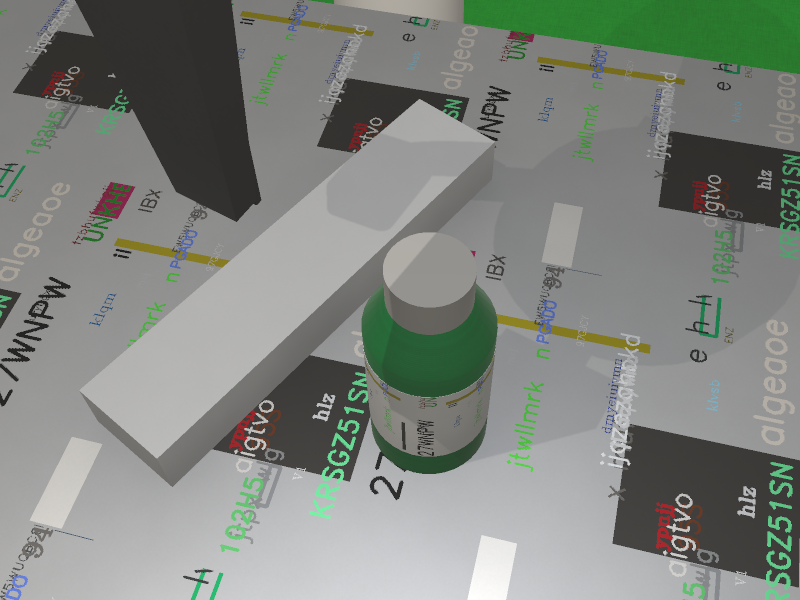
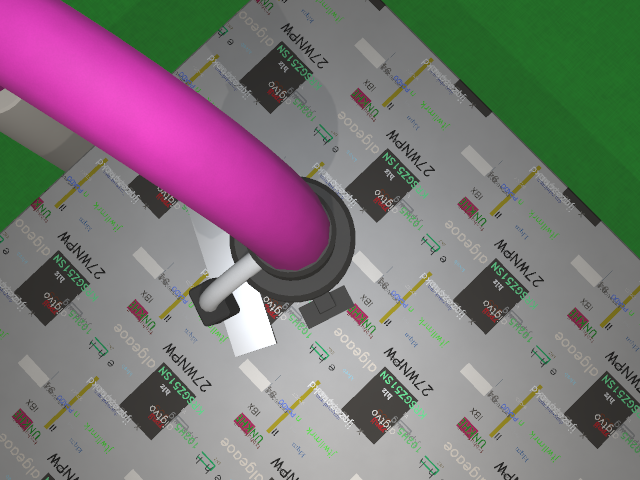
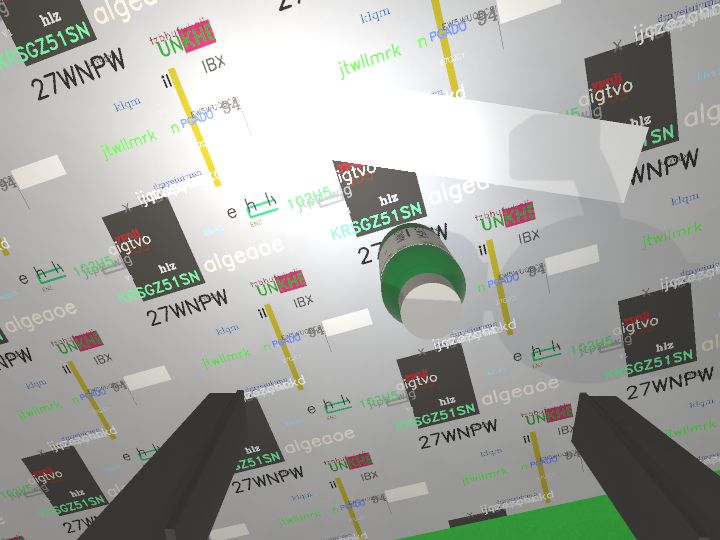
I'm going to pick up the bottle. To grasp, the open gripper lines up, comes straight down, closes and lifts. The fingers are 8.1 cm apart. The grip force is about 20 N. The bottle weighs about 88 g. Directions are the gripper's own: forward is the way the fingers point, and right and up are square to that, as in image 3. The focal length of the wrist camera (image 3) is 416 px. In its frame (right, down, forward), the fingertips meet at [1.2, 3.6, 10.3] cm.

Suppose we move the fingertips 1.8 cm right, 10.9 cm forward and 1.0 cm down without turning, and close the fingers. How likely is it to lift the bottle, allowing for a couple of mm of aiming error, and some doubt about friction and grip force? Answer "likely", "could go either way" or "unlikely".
likely
